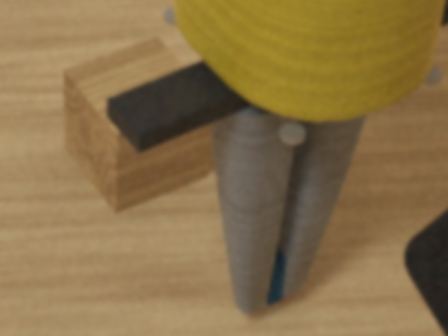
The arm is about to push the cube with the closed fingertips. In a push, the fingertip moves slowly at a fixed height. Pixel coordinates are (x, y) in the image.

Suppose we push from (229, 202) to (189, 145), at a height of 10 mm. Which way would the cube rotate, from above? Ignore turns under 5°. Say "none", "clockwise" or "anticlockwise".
anticlockwise
